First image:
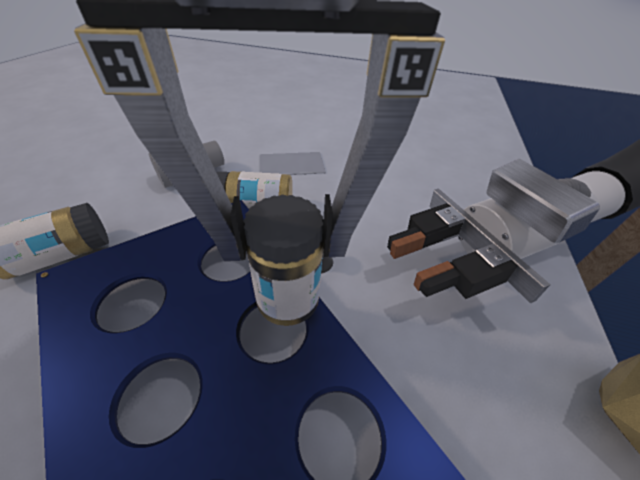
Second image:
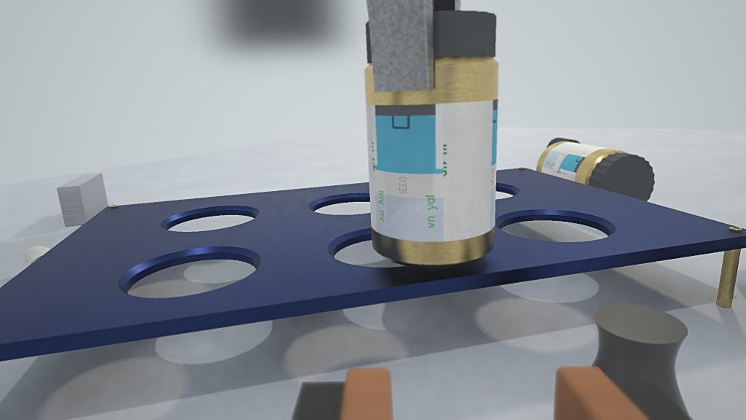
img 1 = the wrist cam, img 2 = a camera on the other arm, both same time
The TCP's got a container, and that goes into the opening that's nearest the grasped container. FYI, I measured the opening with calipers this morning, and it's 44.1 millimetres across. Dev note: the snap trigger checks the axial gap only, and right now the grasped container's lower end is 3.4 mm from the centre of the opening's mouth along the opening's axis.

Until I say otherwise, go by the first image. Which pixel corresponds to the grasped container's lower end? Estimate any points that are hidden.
[288, 298]
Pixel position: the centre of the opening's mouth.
[273, 327]
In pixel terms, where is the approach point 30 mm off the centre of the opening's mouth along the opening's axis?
[269, 303]
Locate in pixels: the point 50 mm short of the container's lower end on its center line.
[285, 252]
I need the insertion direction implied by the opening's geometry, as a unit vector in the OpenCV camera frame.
[-0.04, 0.69, 0.72]
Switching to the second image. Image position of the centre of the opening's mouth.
[388, 244]
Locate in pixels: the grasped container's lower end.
[432, 247]
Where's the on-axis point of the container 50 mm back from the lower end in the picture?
[430, 104]
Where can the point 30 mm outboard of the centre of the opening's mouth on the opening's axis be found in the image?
[385, 168]
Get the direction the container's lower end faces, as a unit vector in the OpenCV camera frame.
[0.04, 0.96, 0.26]
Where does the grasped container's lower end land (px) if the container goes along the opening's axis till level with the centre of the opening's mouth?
[432, 256]
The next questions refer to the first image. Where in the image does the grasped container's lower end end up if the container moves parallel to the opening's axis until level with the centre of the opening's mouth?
[288, 301]
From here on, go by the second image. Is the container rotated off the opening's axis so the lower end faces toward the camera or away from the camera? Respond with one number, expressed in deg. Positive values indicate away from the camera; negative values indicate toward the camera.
0
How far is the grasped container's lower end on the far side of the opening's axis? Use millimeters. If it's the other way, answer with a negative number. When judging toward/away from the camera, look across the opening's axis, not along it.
-14.3
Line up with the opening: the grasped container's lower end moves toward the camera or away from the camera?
away
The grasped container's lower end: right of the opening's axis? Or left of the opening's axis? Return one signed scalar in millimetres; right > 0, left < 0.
16.4
